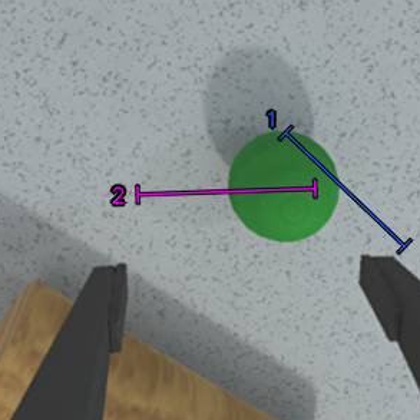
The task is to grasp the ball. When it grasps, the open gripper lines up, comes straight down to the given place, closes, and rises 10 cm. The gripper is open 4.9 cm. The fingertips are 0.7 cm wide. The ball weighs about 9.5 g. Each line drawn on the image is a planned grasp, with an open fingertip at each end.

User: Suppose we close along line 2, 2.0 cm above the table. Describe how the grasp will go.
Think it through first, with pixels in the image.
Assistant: Open fingertips: [137, 194] and [315, 188]
Way in: a finger hits the ball at [324, 201].
Answer: A finger hits the ball on the way in.
